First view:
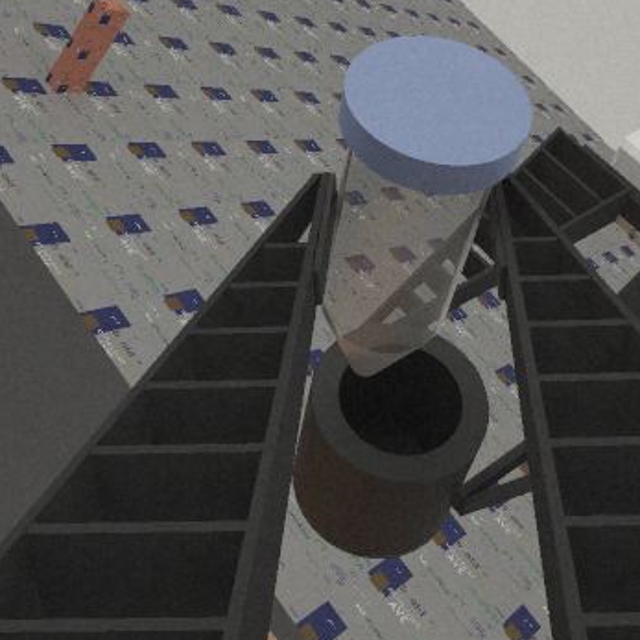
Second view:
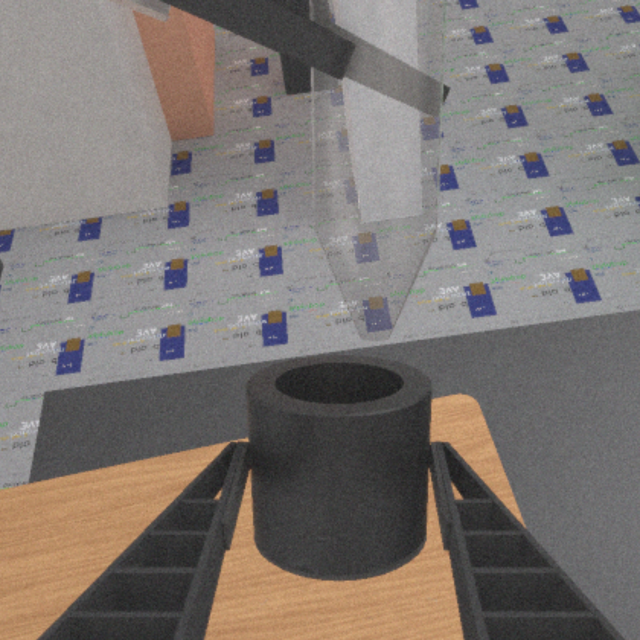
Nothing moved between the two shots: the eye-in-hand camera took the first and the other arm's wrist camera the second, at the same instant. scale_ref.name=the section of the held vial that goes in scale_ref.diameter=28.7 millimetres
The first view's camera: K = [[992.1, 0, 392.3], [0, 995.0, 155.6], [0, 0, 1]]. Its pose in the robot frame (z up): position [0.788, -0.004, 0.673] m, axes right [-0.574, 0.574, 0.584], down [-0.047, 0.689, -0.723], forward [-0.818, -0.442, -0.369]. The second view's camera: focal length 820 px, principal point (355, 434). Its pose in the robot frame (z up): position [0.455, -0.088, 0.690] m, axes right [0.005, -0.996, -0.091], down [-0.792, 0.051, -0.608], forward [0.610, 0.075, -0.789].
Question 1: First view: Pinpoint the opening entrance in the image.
(401, 397)
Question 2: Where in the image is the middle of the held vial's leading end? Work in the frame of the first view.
(364, 363)
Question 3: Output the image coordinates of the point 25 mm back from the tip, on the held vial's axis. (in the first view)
(382, 300)
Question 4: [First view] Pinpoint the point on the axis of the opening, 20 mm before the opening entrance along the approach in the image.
(416, 351)
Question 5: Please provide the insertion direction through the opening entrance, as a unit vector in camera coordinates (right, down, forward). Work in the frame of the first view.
[-0.17, 0.70, 0.69]
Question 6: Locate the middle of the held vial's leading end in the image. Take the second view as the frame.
(374, 337)
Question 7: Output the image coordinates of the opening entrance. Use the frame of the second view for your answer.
(339, 381)
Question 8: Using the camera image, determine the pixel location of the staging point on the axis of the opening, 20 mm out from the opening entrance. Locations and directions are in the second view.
(338, 299)
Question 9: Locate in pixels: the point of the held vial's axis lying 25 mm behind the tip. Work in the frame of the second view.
(375, 232)
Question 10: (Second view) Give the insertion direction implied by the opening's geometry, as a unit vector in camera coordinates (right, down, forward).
[0.00, 0.92, 0.38]
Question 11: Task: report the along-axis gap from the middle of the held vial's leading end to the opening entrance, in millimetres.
9
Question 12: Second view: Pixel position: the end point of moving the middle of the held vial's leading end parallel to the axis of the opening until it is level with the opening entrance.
(374, 373)
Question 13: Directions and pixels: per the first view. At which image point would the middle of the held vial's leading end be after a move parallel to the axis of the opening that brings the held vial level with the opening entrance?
(359, 384)
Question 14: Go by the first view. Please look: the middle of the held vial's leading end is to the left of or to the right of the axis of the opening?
left
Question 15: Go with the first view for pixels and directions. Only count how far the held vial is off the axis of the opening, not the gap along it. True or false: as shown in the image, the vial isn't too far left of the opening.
False
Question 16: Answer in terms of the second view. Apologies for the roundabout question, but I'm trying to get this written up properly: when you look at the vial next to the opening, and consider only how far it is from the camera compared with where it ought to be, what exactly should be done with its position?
Move it closer to the camera
